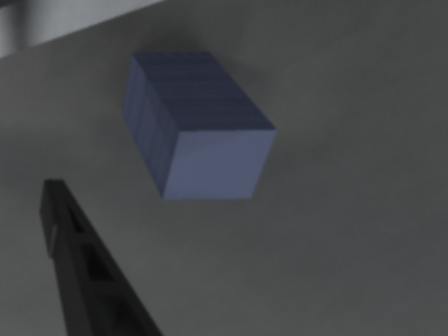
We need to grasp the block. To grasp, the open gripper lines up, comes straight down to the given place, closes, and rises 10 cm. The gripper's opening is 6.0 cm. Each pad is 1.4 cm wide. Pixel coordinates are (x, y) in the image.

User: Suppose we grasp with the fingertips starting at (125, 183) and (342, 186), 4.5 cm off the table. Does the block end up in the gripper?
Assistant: No.
